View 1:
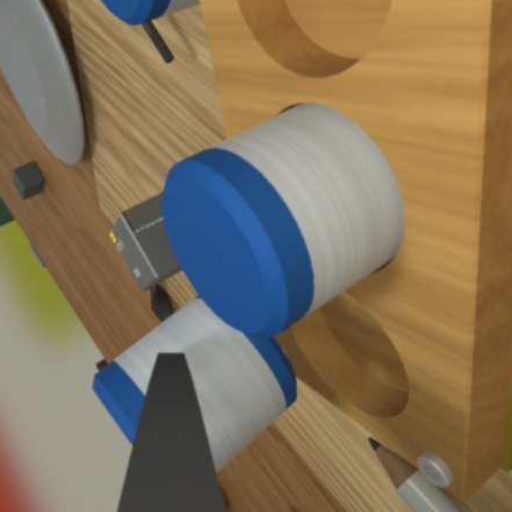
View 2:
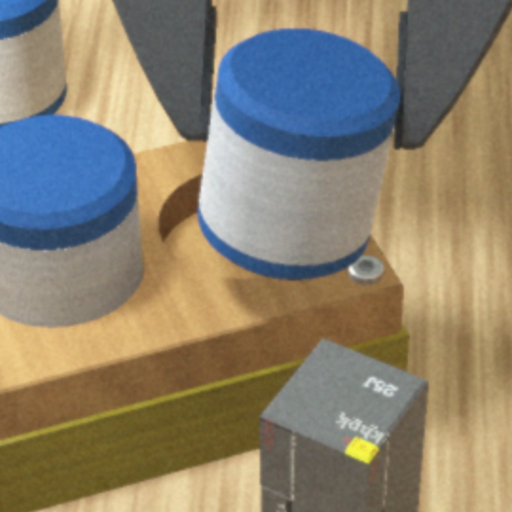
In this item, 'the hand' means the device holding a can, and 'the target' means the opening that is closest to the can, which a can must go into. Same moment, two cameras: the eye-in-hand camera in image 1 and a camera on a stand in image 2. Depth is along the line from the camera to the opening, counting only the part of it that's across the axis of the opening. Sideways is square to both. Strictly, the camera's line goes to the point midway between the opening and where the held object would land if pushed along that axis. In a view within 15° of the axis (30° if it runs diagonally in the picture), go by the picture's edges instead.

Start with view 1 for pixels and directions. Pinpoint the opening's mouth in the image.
(341, 347)
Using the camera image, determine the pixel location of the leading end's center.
(252, 341)
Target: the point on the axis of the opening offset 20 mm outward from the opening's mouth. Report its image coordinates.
(270, 398)
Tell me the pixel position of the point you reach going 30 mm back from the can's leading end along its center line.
(151, 424)
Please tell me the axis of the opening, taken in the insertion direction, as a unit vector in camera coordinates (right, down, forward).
[0.83, -0.43, 0.36]
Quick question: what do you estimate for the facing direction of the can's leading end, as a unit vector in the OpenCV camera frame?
[0.78, -0.55, 0.29]
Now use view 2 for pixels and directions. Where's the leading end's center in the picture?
(282, 231)
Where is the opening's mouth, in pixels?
(242, 220)
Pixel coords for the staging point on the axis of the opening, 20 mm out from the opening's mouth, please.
(241, 141)
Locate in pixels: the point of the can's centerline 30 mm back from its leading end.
(306, 99)
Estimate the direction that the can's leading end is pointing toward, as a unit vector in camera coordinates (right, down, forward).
[-0.11, 0.75, 0.66]
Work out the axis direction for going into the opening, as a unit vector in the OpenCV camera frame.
[0.03, 0.72, 0.70]
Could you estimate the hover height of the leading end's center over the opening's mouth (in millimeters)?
10.9 mm
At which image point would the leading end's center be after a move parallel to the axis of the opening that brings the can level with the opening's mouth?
(282, 274)
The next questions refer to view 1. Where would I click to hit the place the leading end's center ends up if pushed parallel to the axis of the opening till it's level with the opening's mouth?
(286, 318)
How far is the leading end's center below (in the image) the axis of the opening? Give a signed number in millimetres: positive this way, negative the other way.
-12.0
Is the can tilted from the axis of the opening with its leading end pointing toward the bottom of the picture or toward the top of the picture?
Up
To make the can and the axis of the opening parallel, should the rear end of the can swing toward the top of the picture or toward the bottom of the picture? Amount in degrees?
Up, 6°
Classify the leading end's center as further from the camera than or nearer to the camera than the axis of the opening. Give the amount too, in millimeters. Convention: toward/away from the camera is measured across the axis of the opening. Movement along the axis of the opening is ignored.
Further, 12.5 mm
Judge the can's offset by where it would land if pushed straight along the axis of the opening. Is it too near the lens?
No
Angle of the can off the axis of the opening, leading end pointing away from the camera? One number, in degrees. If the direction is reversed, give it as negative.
-6
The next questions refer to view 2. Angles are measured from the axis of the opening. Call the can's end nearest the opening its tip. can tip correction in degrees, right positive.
8
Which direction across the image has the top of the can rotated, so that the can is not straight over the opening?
Right
